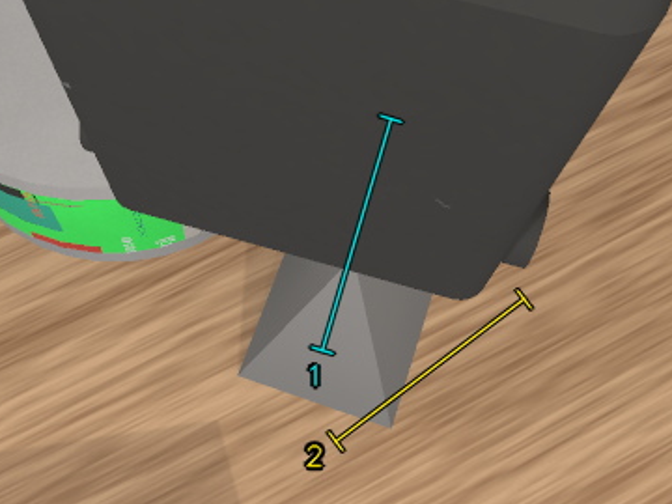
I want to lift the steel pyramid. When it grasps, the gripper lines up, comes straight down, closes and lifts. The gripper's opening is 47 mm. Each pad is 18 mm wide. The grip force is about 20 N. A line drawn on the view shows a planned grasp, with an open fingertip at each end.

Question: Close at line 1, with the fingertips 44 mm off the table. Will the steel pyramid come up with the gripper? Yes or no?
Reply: No
